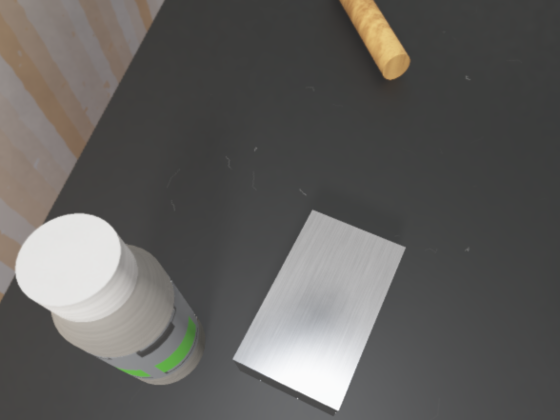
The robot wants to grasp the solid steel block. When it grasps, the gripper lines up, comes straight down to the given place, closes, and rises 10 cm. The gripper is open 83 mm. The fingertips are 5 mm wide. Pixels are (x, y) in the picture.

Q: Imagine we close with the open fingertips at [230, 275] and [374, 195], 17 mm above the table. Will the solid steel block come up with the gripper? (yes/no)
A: no
